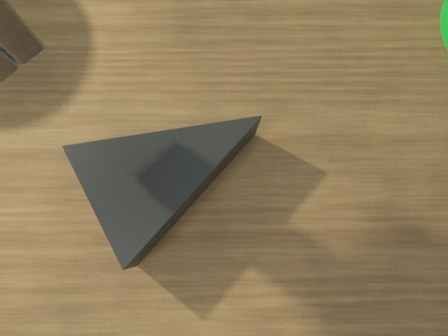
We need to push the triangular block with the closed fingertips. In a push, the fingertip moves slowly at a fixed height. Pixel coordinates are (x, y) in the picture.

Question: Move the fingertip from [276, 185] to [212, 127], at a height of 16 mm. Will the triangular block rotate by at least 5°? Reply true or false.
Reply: true
